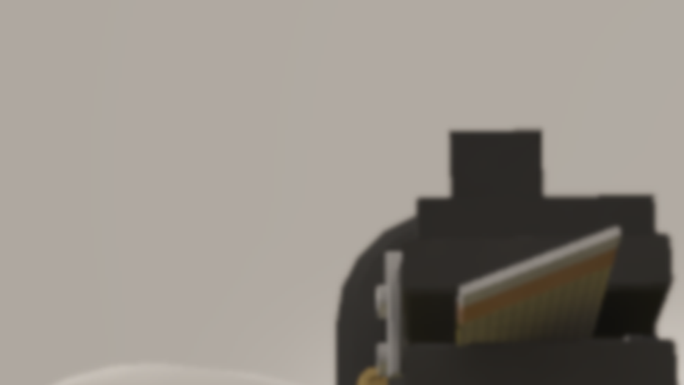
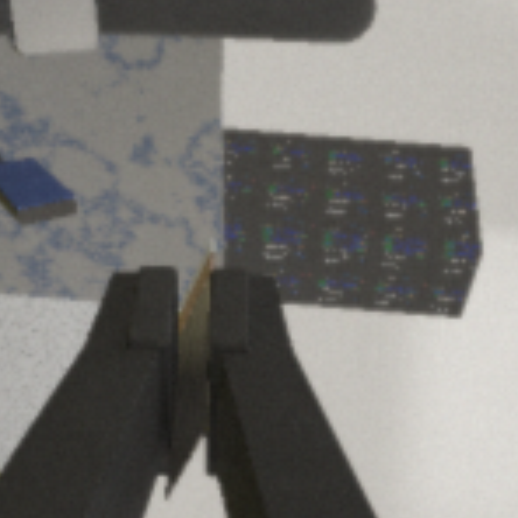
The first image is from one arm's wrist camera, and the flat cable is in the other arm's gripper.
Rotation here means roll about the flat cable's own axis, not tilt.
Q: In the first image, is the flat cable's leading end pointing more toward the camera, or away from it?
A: Toward
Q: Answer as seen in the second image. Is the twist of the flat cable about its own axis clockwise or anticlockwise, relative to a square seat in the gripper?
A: Clockwise
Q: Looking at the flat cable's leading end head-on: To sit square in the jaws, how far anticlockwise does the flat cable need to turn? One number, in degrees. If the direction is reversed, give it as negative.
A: -21
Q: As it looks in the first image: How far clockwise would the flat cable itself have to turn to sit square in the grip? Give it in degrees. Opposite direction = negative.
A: 21
